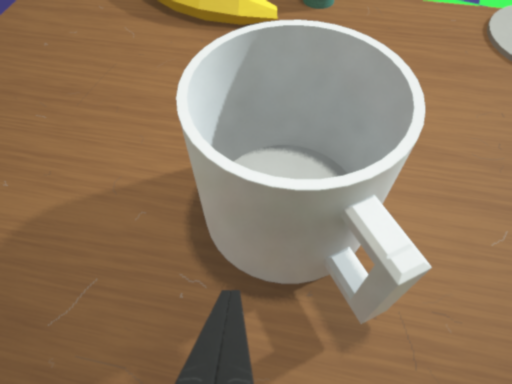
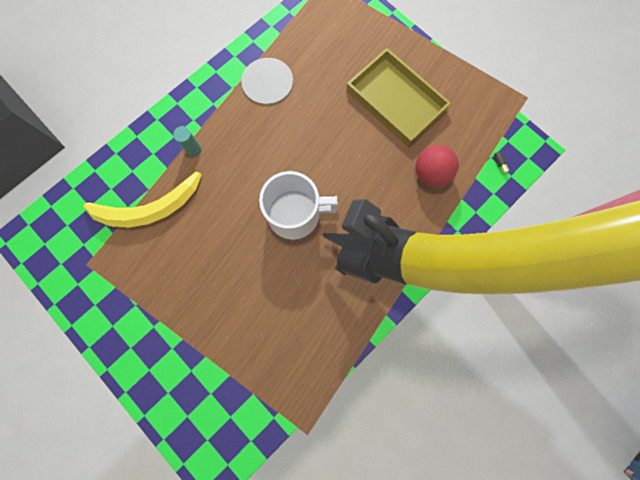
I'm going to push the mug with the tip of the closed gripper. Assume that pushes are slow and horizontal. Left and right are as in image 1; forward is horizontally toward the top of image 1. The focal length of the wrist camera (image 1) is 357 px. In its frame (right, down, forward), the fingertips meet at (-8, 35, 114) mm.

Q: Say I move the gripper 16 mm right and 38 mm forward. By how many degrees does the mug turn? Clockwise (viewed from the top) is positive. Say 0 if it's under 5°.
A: 0

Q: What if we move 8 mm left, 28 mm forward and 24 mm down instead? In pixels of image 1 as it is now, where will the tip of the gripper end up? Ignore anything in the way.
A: (219, 251)

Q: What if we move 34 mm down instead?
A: (237, 326)

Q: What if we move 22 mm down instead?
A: (235, 318)

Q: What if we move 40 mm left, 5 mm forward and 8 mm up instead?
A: (101, 276)

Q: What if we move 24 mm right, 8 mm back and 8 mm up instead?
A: (311, 319)

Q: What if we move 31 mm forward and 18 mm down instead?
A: (237, 237)

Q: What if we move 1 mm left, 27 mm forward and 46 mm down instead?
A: (238, 273)

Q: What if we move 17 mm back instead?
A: (227, 359)
